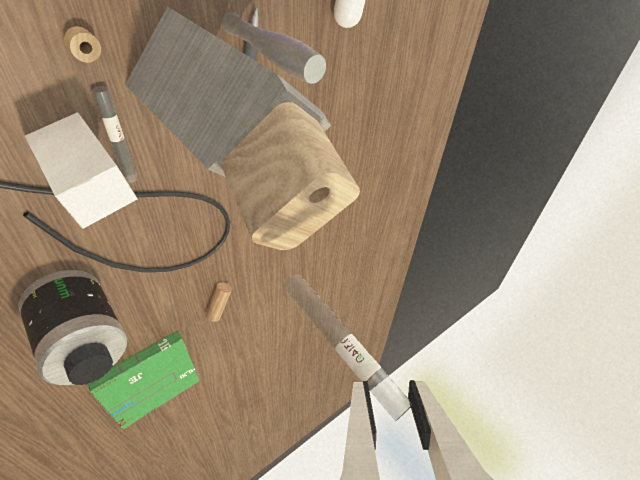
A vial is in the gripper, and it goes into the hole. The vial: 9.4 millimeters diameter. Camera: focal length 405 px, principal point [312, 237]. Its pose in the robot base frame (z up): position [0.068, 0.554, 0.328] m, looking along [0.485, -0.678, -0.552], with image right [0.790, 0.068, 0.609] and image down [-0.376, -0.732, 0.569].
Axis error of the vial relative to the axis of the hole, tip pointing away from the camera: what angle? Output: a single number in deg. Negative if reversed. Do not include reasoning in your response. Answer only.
-3.9
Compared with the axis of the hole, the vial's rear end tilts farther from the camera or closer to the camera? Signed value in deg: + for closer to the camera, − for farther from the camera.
-3.9
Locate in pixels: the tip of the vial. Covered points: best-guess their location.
[291, 281]
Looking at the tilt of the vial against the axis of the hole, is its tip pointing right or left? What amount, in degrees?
left, 15.0°
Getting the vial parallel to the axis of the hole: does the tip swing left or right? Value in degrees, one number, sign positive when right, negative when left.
15.0
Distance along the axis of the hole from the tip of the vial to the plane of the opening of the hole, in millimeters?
24.0 mm
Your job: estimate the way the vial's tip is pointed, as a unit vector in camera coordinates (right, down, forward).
[-0.63, -0.67, 0.38]
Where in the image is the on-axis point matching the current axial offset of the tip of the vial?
[343, 239]
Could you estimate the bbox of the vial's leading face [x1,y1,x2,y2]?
[283, 274, 298, 287]
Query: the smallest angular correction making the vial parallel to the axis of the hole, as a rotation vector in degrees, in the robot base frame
[3, -15, -3]
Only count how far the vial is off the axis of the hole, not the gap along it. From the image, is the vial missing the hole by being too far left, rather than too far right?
Yes
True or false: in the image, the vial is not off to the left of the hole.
False
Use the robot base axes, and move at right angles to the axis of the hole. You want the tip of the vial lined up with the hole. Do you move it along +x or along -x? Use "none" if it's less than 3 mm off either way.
+x
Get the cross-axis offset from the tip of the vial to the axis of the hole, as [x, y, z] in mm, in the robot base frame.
[18.6, 23.2, 9.8]
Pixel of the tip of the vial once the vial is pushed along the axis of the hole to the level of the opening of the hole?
[272, 238]
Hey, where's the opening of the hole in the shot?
[319, 196]
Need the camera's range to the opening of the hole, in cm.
17.9 cm
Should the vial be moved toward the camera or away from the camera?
toward the camera
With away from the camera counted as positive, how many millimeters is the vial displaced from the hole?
14.2 mm
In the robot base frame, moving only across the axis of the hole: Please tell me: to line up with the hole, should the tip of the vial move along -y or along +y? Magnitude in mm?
+y, 23.2 mm
